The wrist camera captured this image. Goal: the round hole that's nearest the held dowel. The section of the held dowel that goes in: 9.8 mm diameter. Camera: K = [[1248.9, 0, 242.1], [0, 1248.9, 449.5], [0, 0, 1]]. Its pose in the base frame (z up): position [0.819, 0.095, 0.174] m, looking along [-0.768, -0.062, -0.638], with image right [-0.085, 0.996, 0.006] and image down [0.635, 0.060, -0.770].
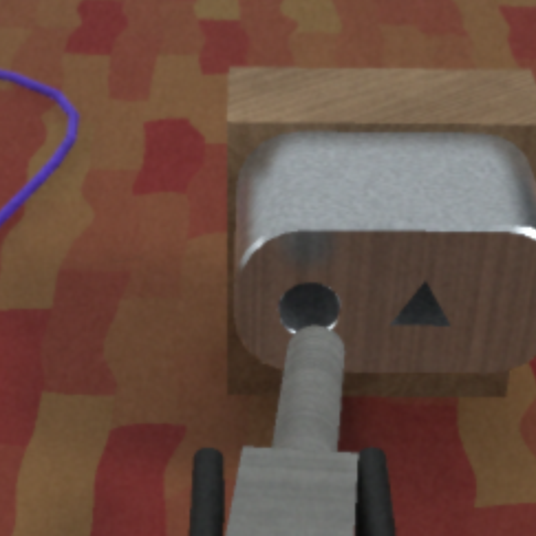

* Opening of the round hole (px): (309, 309)
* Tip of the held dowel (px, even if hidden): (316, 348)
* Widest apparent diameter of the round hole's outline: 61 px
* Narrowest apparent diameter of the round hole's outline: 51 px
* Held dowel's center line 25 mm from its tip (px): (307, 425)
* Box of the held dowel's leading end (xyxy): [293, 328, 338, 368]
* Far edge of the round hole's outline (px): (311, 334)
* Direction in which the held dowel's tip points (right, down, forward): [0.10, -0.54, 0.83]
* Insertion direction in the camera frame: [0.01, -0.64, 0.77]
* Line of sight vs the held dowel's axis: 28.4°
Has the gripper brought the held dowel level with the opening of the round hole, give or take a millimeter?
No
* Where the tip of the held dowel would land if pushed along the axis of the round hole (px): (312, 296)
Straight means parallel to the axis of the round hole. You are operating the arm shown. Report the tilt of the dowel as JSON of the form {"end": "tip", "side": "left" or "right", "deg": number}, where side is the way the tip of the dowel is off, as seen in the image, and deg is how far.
{"end": "tip", "side": "right", "deg": 5.0}
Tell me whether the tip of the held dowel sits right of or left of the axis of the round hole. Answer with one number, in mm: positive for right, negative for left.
1
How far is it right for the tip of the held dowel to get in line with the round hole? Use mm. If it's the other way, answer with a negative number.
-1
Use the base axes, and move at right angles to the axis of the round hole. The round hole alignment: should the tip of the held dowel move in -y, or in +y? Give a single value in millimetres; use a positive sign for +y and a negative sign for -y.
0
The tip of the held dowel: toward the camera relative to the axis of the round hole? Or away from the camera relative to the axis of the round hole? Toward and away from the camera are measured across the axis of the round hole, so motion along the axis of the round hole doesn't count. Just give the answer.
Toward
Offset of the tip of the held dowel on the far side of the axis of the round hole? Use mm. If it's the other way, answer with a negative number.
-3
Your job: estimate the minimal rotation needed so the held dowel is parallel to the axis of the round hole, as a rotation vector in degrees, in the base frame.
[-1, 7, 6]
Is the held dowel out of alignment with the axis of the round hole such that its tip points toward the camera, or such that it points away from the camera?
Away
